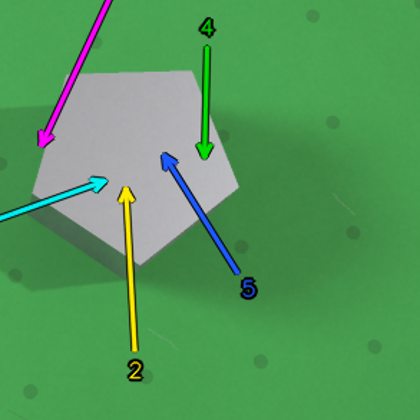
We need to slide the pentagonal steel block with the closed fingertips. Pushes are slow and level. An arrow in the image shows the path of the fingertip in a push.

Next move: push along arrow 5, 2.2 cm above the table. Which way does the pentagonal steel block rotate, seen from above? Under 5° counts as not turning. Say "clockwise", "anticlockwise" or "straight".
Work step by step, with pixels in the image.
The push goes from [237, 272] to [164, 155].
In the image, it goes mostly up.
The center of mass is at [126, 169]. Projected to the push's height, it's at [129, 165].
The push's line passes right of the center of mass.
Pushing up, right of the center of mass, turns it counterclockwise.
Answer: anticlockwise
